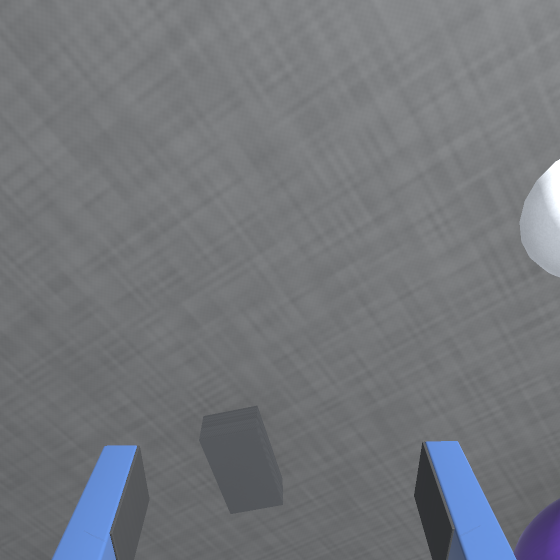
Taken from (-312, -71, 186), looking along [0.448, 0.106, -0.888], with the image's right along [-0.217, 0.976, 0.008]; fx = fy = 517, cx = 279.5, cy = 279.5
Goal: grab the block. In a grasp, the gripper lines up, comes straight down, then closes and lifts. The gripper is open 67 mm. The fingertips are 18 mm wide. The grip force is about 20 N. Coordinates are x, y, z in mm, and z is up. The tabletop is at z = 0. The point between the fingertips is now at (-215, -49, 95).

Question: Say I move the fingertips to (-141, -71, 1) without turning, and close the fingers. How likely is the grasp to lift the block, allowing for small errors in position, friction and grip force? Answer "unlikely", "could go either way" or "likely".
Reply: could go either way
